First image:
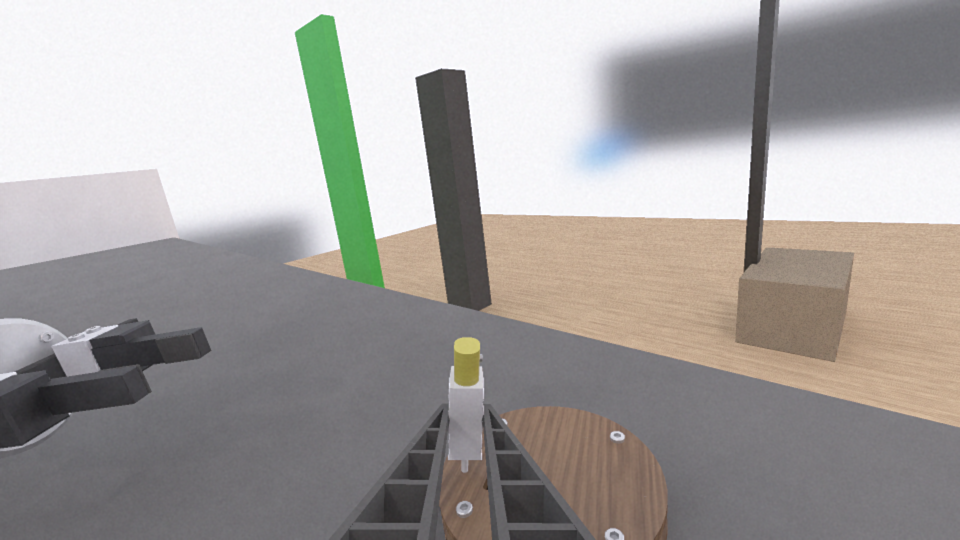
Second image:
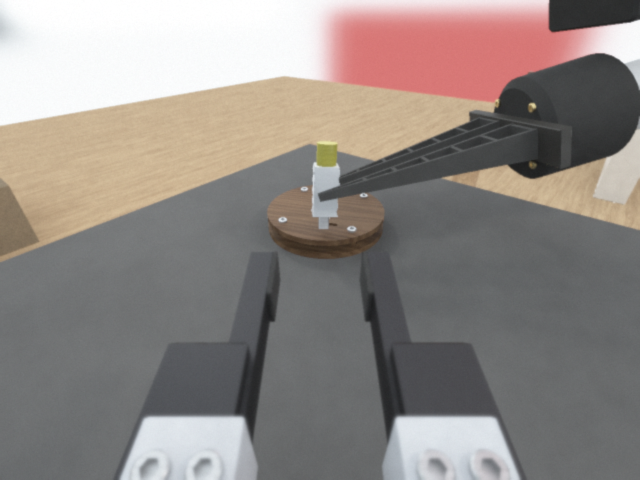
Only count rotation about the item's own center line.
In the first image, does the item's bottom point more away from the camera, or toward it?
away
